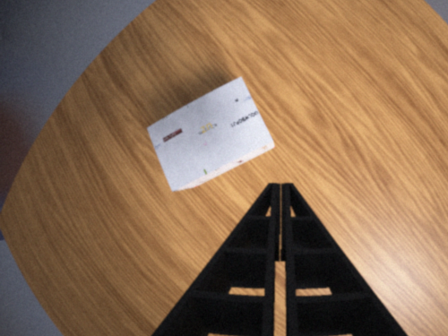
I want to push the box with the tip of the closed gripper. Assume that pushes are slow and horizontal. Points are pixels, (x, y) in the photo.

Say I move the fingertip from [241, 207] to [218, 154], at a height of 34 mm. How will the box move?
It slides along with almost no turn.
